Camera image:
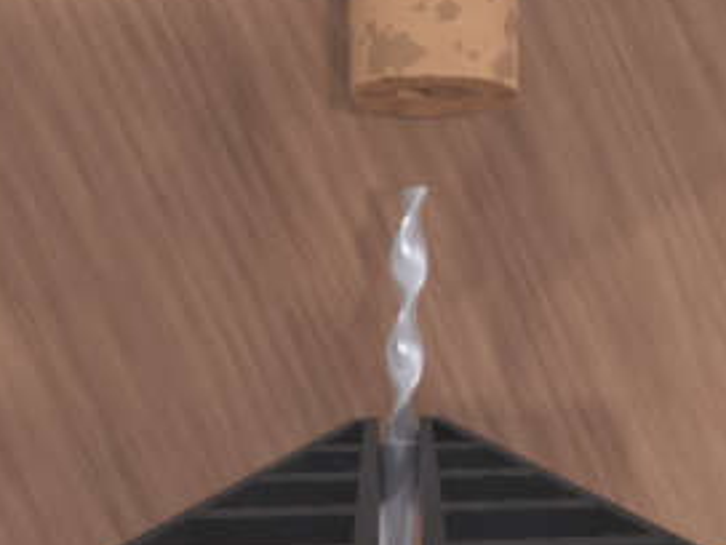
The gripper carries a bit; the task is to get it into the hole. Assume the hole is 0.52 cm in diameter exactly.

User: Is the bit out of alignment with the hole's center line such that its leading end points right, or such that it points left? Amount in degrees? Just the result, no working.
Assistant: 3.5° right
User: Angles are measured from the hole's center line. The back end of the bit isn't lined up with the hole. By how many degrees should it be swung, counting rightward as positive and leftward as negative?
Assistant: +3.5°
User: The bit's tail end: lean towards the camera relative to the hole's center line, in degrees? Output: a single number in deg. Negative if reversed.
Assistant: 3.9
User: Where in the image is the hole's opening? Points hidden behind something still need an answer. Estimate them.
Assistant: [411, 92]
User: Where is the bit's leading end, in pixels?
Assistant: [412, 190]
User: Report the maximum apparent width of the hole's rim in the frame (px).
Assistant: 39
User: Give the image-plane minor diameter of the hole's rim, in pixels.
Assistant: 10
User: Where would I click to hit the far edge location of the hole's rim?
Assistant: [411, 97]
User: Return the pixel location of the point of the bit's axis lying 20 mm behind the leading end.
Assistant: [405, 345]
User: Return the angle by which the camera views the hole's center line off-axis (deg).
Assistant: 75.1
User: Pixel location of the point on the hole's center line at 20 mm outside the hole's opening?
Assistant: [413, 244]
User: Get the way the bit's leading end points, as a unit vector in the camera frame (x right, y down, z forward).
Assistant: [0.04, -1.00, 0.06]
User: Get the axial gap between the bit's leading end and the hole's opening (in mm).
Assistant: 13
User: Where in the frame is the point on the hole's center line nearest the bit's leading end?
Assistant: [412, 193]
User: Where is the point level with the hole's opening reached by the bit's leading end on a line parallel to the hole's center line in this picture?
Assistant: [411, 87]
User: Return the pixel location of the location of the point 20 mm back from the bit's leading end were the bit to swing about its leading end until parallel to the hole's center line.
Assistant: [414, 345]
